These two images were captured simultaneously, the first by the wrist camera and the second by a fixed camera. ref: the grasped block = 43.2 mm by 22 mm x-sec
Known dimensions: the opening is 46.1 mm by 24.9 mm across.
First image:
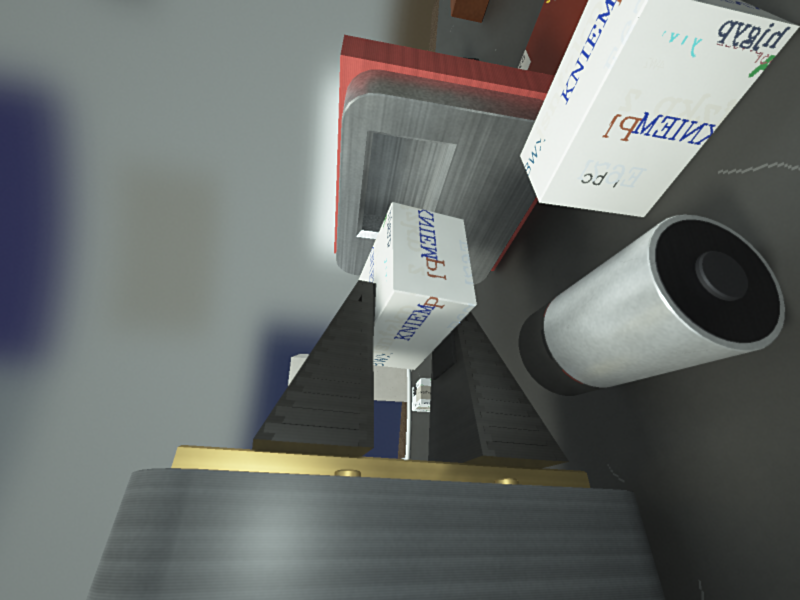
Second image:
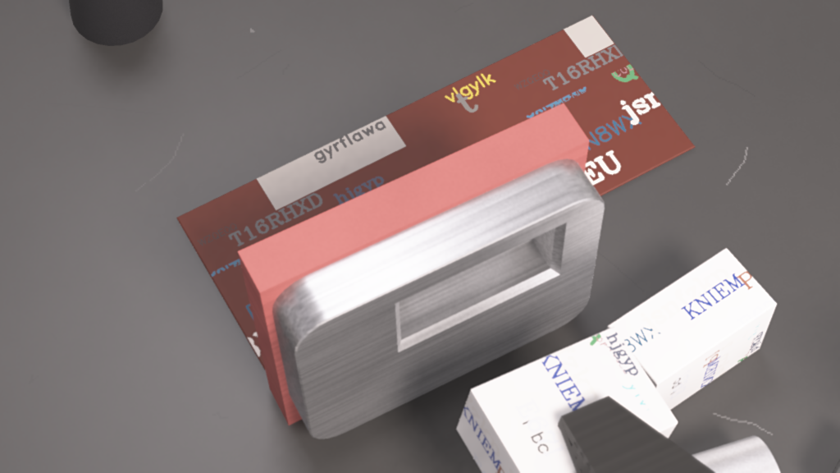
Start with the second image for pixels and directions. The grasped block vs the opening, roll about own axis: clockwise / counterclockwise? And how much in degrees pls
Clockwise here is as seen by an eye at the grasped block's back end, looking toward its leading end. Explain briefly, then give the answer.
Across its leading end, its midline runs from (462, 408) to (604, 346)
Matched to the opening, that would run from (461, 414) to (606, 340)
So it's rolled about 10° clockwise
Answer: 10° clockwise

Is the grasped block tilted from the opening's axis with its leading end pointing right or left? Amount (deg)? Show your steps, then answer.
Leading end at (534, 377)
10 mm back along its center line: (554, 408)
If it were straight, that would be at (554, 408)
The difference has a component of 0.4 px right
At about 3.93 px/mm, that's 0.4 / 3.93 = 0.1 mm
Its back end leans asin(0.1 / 10) = 1° that way, so its leading end points left
Answer: 1° left

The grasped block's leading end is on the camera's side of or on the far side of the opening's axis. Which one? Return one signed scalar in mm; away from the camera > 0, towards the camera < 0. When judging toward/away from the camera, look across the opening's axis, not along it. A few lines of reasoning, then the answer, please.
The second image: leading end at (534, 377), opening at (481, 288)
The first image: leading end at (403, 256), opening at (400, 196)
Let g be the gap along the axis, d the offset away from the second image's camera, and s the offset to the right in the second image
s ≈ -0.1 mm
In the second image it looks 26.6 mm out along the axis: 0.92 g + 0.4 d = 26.6
In the first image it looks 1.4 mm across the axis (right is positive): 0.99 d - 0.1 s = 1.4
Solving: g = 28.3 mm, d = 1.4 mm
Answer: 1.4

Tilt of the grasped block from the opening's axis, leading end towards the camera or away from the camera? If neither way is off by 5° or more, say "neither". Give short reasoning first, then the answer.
If it were straight, the grasped block would be seen about 70° from end-on
It's seen about 72° from end-on
Its back end leans 72 - 70 = 2° away from the camera, so its leading end points towards the camera
Answer: neither

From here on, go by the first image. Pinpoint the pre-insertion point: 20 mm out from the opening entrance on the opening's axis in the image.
(399, 237)

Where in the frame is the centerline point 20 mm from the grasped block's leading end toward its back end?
(405, 307)

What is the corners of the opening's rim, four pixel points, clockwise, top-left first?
(373, 136), (449, 148), (419, 241), (361, 234)

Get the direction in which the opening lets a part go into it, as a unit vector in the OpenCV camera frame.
[0.00, -0.84, 0.55]

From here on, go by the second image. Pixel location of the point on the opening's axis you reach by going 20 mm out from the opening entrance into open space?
(518, 349)

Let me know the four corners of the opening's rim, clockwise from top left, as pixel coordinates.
(402, 303), (559, 229), (554, 274), (404, 346)

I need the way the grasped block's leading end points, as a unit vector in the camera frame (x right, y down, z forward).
[-0.48, -0.77, 0.41]

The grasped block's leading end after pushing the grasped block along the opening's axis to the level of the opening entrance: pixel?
(481, 290)

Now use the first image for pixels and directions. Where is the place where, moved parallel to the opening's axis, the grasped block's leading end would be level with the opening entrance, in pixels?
(403, 196)

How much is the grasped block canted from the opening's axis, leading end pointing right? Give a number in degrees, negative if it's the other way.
-2

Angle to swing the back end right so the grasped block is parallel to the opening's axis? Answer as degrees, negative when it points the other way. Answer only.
-2
